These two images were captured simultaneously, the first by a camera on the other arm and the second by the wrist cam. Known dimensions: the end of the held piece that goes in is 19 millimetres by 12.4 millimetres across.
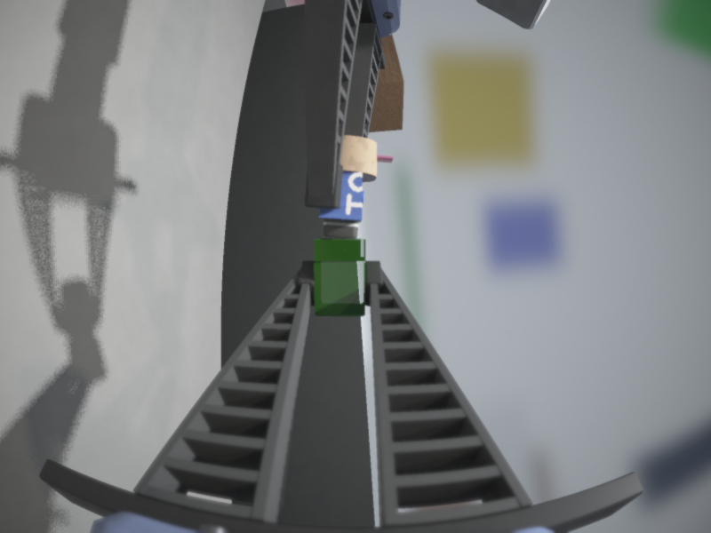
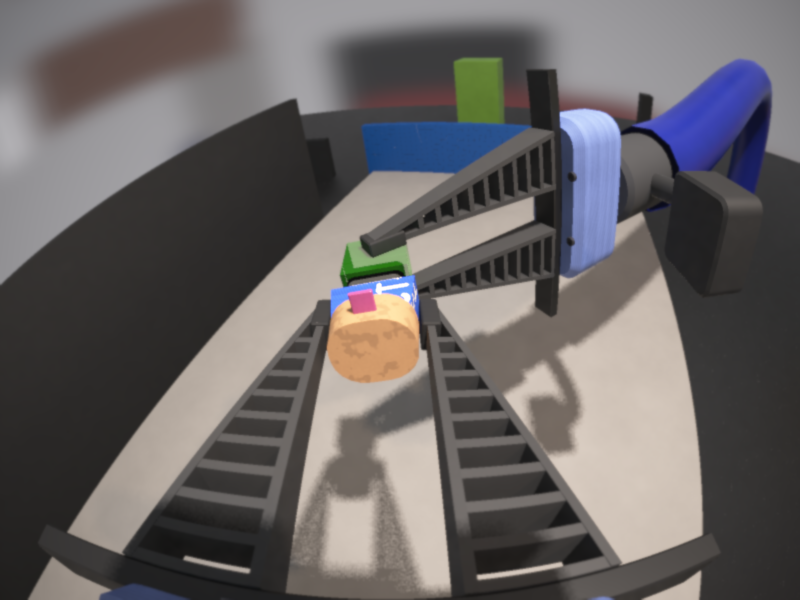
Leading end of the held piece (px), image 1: (340, 237)
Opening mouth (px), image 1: (341, 238)
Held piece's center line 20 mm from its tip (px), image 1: (344, 184)
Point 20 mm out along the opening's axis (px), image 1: (341, 186)
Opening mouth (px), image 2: (378, 290)
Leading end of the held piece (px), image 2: (377, 291)
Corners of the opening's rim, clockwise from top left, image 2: (345, 278), (403, 268), (410, 301), (354, 310)
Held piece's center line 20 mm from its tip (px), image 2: (375, 322)
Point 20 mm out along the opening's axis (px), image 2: (376, 324)
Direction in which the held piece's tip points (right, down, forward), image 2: [-0.02, -0.50, 0.86]
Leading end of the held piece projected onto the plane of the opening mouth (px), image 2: (377, 290)
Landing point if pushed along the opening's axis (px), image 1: (340, 238)
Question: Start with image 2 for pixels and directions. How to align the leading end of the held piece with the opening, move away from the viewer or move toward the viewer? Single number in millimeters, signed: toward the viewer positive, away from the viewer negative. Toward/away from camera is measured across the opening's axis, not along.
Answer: +0.2
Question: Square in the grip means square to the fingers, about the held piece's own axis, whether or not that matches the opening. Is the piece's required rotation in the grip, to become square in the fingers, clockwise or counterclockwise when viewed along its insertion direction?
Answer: Clockwise
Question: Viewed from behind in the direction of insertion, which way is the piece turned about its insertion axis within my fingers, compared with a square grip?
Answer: Anticlockwise
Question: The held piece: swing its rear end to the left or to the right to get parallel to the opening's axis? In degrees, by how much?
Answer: 0°
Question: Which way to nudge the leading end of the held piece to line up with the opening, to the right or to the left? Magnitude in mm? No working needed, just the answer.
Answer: 0.3 mm right
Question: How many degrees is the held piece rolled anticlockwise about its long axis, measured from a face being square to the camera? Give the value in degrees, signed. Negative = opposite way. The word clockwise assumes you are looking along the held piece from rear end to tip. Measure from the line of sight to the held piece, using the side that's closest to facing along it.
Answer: +15
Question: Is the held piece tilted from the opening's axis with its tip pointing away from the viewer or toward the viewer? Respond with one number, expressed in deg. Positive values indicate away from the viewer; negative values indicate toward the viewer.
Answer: +4
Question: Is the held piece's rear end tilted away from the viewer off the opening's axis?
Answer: No
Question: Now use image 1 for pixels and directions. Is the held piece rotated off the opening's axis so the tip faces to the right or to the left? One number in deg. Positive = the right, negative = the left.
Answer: -4
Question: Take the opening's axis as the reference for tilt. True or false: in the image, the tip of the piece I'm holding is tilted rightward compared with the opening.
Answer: False
